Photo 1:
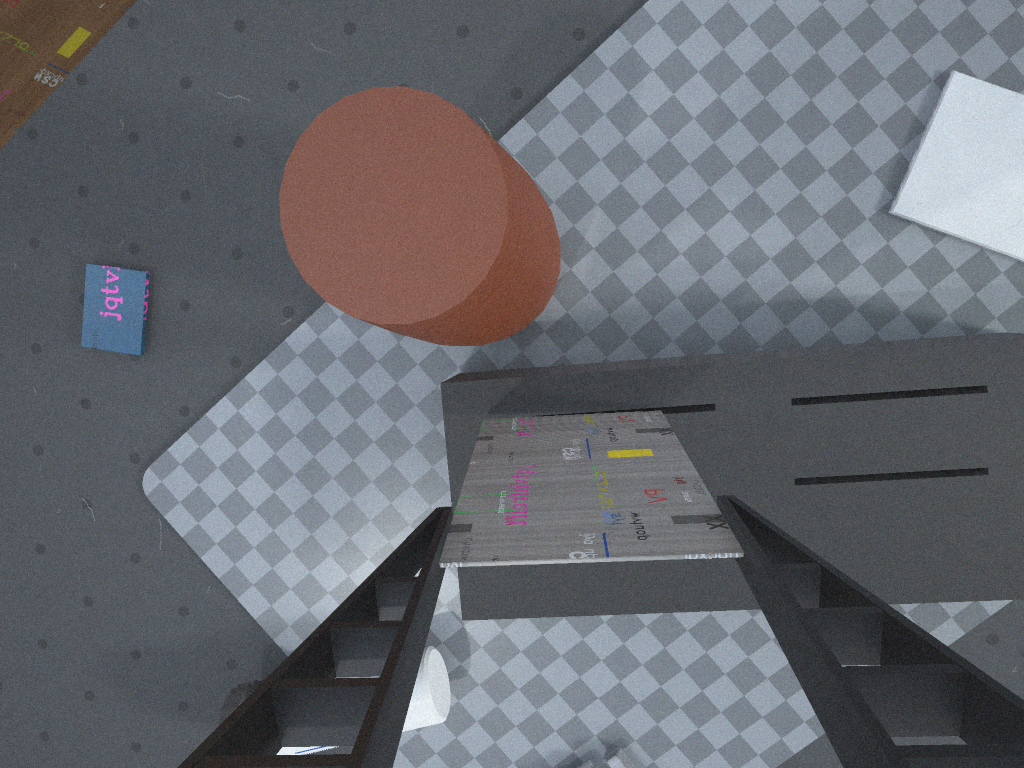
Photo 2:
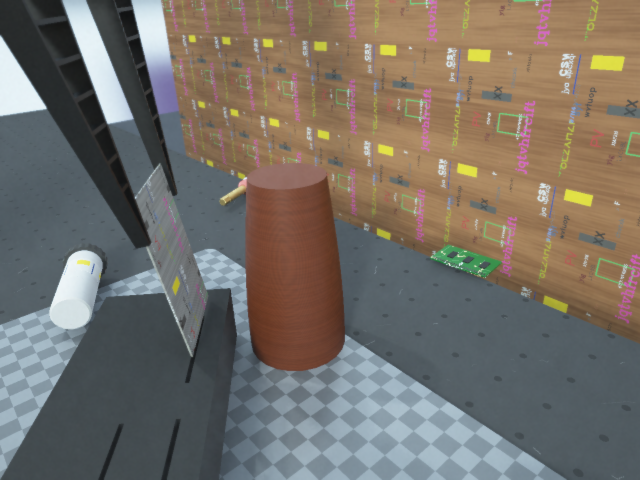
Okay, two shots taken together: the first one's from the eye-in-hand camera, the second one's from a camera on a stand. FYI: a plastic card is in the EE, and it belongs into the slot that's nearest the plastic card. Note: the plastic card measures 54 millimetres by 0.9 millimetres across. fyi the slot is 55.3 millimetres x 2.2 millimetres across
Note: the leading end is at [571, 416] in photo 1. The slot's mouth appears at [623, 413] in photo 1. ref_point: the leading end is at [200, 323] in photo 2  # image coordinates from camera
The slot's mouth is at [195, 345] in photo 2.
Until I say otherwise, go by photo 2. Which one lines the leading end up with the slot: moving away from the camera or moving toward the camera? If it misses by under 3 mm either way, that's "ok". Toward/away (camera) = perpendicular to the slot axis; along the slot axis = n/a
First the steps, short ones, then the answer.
Leading end at [200, 323], slot at [195, 345]
Gap along the axis ≈ 2.8 mm
Pushed straight in, it lands at [201, 327]
Its miss has a component of 16.5 px away from the camera
Scale that way ≈ 1.09 px/mm
Offset = 16.5 / 1.09 = 15.1 mm
Answer: Toward

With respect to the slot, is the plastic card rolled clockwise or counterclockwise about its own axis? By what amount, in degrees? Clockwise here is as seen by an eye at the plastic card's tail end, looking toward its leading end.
Clockwise, 1°

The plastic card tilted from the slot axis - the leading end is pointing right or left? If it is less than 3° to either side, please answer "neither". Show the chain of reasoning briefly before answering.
Leading end at [200, 323]
50 mm back along its center line: [171, 247]
If it were straight, that would be at [186, 243]
The difference has a component of 15.5 px left
At about 2.03 px/mm, that's 15.5 / 2.03 = 7.6 mm
Its tail end leans asin(7.6 / 50) = 9° that way, so its leading end points right
Answer: Right

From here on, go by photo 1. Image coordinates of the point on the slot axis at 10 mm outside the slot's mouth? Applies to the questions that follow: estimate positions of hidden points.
[626, 418]

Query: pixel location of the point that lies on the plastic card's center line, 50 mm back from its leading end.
[579, 480]

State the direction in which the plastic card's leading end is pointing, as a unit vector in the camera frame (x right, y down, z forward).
[0.05, -0.25, 0.97]

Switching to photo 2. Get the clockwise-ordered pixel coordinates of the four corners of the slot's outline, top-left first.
[201, 315], [205, 315], [189, 382], [184, 382]

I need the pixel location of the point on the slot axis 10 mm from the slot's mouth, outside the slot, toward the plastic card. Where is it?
[192, 330]

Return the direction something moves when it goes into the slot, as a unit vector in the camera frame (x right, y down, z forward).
[0.04, 0.90, 0.44]

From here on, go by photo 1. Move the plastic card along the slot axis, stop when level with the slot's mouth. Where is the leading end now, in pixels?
[571, 414]

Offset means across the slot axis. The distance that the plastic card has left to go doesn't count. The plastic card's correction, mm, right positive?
15.8 mm

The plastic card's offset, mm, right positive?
-15.8 mm
